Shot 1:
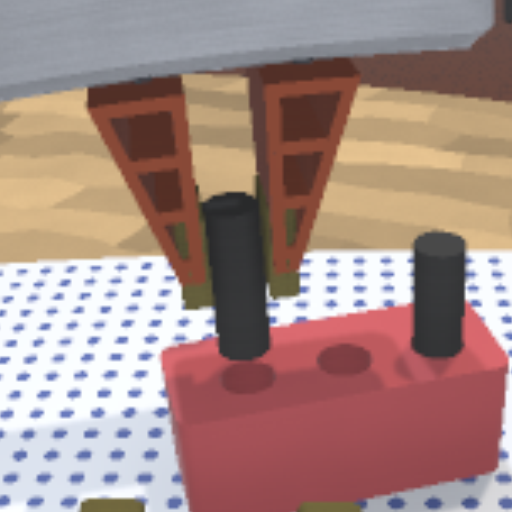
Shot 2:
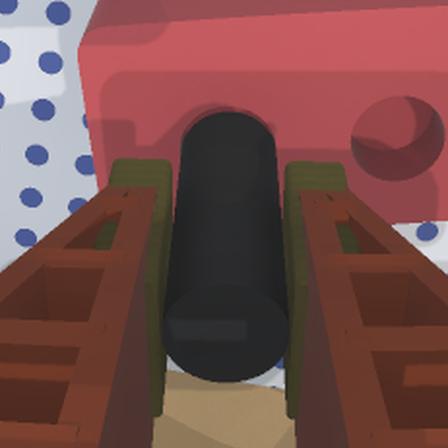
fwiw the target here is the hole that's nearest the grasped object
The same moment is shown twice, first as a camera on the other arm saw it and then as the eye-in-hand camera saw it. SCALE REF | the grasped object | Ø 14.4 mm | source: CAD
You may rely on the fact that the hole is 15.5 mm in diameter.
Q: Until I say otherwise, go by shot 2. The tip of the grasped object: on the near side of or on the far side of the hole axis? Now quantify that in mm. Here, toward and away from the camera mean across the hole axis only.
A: 4 mm to the near side
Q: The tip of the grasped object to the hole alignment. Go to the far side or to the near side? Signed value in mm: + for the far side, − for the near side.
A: 4
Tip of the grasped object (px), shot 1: [244, 346]
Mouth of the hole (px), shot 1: [247, 377]
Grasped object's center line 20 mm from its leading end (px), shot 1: [238, 282]
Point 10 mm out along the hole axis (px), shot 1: [244, 347]
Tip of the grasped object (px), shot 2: [228, 154]
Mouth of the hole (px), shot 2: [227, 150]
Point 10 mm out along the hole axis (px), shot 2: [227, 181]
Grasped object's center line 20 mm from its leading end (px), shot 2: [227, 225]
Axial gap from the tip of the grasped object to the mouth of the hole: 8 mm
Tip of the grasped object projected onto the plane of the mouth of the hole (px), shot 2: [229, 130]
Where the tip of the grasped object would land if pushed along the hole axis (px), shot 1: [247, 370]
